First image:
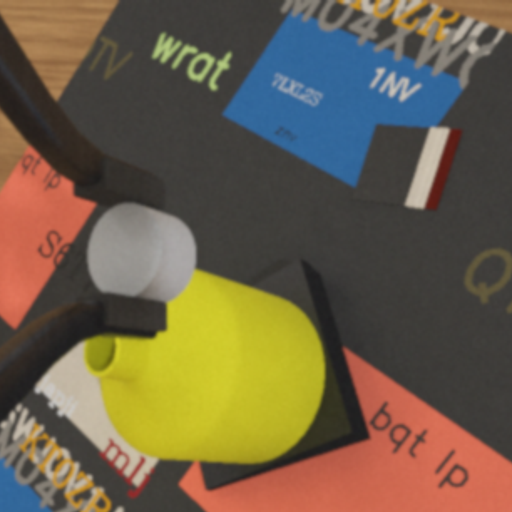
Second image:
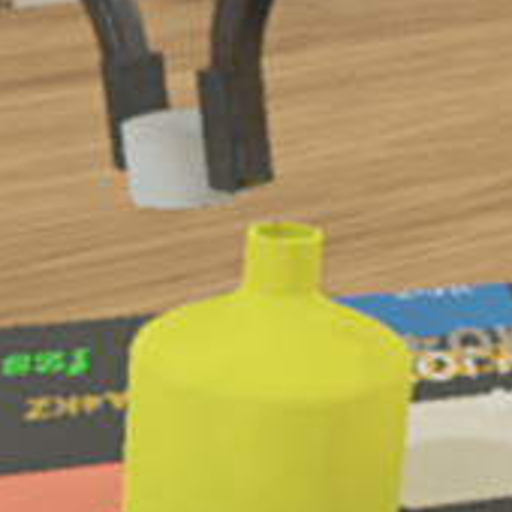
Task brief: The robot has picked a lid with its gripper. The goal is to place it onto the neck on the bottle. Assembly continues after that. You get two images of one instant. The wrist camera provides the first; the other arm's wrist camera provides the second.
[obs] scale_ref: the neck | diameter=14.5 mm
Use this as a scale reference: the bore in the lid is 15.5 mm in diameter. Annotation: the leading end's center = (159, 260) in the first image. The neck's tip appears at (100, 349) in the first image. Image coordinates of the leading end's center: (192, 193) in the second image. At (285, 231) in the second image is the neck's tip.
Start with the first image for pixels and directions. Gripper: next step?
Swing the lid's tail end 4 degrees up in the image and 9 degrees away from the camera, pivoting on its leading end. Shift the lid 24.2 mm down in the image and 29.4 mm away from the camera. Then slide it straight on.
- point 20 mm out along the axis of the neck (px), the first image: (39, 338)
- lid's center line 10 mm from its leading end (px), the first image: (131, 253)
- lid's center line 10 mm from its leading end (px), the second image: (185, 135)
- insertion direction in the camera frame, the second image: [-0.13, 0.96, 0.23]
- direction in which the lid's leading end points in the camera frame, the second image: [0.04, 0.96, 0.28]
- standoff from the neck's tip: 15.0 mm
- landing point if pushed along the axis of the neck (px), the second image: (186, 278)
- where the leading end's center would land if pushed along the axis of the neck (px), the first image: (203, 274)
